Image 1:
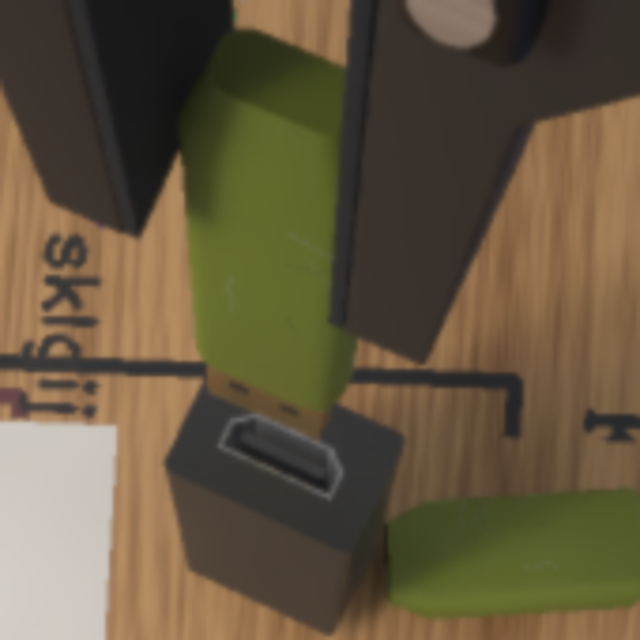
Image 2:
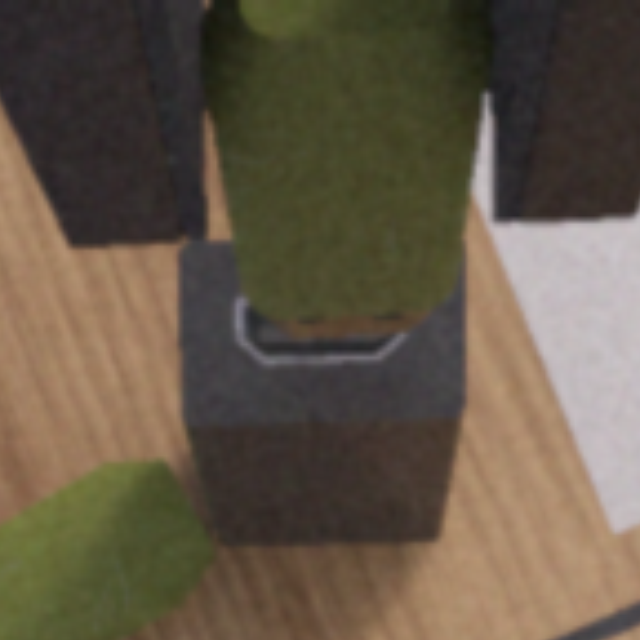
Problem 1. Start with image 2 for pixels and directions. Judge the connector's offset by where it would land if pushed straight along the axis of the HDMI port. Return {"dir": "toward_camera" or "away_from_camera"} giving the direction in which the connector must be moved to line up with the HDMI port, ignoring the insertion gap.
{"dir": "away_from_camera"}

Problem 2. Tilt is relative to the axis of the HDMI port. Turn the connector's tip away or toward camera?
toward

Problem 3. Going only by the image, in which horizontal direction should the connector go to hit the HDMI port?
Leftward

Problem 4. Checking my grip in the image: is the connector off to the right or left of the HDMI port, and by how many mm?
Right, 2.4 mm

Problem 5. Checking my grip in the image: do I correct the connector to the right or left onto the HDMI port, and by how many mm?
Left, 2.4 mm
